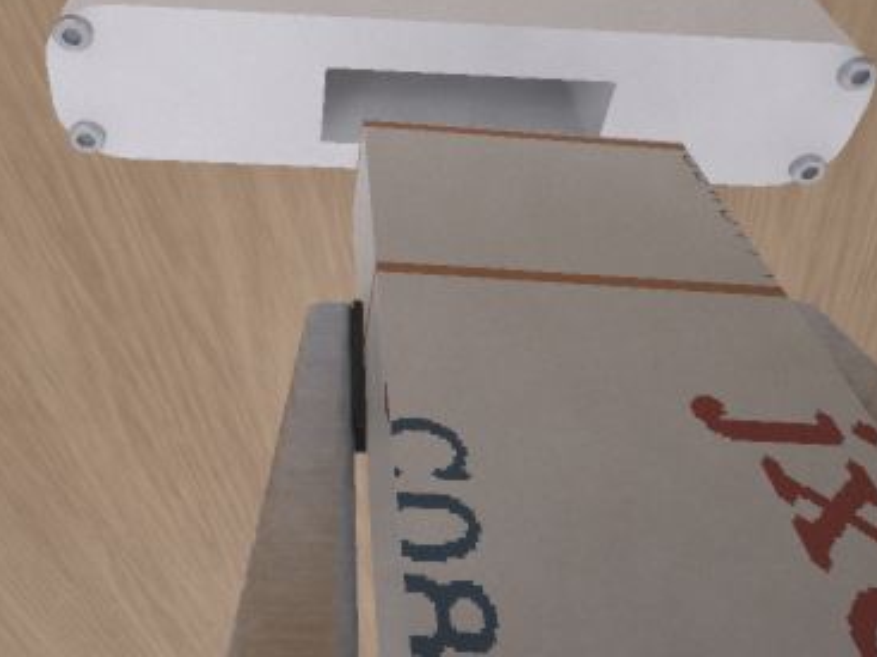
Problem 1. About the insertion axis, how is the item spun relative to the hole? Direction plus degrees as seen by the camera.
CW 2°

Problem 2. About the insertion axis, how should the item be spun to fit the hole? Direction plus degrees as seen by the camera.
CCW 2°

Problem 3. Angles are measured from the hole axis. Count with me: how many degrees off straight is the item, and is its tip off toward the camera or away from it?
7 degrees, away from the camera.

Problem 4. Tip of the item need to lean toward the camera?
Yes

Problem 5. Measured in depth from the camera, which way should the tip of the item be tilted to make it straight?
Toward the camera

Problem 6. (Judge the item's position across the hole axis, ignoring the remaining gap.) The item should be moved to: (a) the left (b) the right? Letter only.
a

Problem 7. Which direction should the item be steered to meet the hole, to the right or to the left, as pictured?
It should be steered to the left.

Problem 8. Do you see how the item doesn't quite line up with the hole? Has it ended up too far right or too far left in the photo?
It's ended up too far right.

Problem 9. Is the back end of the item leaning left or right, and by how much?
Right, 3°

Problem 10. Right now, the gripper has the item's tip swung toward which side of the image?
Left

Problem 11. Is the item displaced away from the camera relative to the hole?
No

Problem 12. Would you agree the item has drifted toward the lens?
Yes

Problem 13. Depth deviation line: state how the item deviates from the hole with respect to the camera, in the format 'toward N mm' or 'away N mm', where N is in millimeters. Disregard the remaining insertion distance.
toward 1 mm

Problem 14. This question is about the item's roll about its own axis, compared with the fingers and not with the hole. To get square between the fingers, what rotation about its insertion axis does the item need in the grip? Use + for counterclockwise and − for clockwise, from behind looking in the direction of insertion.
6°
